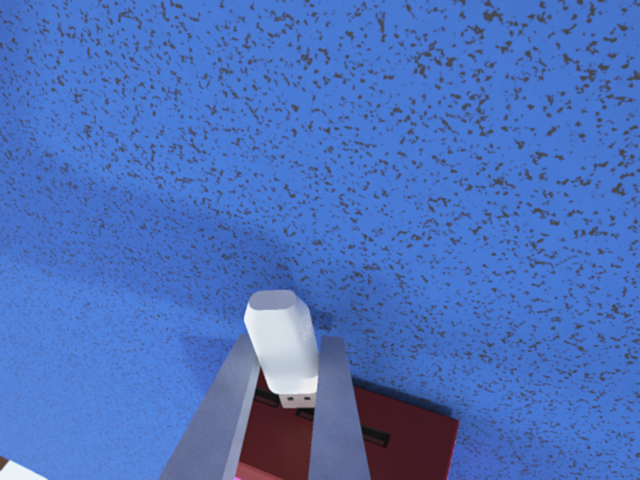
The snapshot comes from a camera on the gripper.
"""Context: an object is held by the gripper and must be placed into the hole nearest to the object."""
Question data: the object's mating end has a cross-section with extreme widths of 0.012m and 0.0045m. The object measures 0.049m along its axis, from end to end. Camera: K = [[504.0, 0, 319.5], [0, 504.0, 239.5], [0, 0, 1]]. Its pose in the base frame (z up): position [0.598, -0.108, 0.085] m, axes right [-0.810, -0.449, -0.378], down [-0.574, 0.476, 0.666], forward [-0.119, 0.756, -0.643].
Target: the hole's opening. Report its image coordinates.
[314, 414]
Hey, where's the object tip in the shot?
[302, 401]
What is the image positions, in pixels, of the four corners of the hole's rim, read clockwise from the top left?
[300, 402], [335, 414], [329, 427], [294, 415]
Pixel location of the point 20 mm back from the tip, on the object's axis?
[291, 366]
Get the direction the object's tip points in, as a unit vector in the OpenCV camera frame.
[0.13, 0.73, 0.67]
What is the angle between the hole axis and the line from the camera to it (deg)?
27
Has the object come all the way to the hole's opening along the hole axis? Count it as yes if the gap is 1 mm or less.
no
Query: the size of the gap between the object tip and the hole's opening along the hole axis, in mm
6.4
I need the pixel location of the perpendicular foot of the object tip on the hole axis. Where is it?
[313, 405]
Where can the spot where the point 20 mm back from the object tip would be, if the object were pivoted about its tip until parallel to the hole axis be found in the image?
[296, 367]
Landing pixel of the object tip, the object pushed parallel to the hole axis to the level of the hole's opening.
[304, 411]
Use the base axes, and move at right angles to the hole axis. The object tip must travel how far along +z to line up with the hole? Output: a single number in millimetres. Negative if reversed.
-0.1
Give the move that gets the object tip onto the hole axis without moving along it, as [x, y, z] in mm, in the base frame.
[-3.1, -2.0, -0.1]
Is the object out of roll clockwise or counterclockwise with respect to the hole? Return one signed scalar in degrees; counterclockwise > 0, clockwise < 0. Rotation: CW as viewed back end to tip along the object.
19
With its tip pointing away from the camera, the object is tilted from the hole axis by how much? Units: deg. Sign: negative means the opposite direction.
-2
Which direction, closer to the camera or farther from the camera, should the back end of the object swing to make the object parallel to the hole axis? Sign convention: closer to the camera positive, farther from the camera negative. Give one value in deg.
2
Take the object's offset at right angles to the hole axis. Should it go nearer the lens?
Yes
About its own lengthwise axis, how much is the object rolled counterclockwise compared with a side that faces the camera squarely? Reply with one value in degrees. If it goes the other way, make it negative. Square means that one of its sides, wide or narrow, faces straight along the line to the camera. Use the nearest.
-20
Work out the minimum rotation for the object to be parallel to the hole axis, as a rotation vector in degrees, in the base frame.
[0, 0, -4]
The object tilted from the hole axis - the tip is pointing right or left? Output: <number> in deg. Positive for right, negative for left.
3
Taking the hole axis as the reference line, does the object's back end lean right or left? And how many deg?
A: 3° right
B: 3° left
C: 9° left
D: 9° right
B
